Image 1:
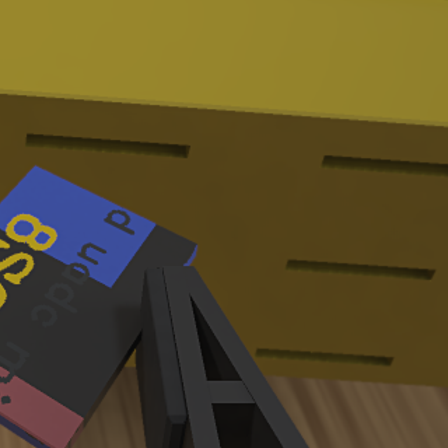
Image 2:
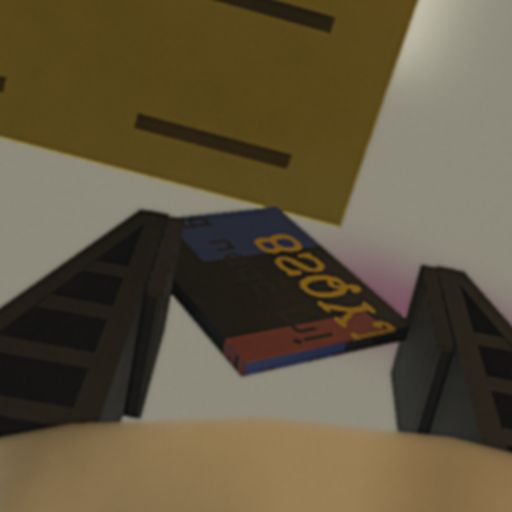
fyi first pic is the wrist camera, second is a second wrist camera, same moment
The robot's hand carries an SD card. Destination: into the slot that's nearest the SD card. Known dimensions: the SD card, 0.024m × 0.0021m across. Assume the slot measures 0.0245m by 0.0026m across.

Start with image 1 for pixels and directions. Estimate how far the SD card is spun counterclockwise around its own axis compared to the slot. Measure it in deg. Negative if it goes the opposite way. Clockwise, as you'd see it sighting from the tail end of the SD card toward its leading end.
5
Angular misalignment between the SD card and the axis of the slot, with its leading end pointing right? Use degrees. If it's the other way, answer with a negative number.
33
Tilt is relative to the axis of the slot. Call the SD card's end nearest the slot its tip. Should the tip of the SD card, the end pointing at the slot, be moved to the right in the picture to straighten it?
No
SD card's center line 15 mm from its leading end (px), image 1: [50, 286]
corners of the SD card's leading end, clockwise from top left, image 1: [35, 164], [198, 243], [196, 254], [35, 176]
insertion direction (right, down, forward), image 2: [0.01, -0.35, 0.94]
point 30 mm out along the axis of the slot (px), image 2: [192, 233]
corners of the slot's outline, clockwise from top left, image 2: [137, 112], [292, 154], [287, 169], [133, 128]
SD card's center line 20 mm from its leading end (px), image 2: [278, 295]
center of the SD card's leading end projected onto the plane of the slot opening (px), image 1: [103, 121]
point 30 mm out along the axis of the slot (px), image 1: [125, 315]
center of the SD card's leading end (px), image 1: [112, 207]
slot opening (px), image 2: [213, 141]
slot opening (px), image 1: [107, 146]
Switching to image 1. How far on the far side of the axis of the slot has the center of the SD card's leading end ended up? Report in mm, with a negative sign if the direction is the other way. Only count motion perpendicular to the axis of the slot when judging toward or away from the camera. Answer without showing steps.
-4.8
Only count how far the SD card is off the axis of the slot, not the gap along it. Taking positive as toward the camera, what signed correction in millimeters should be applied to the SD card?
-4.8 mm
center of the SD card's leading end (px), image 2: [202, 219]
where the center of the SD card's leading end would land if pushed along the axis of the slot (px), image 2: [213, 170]
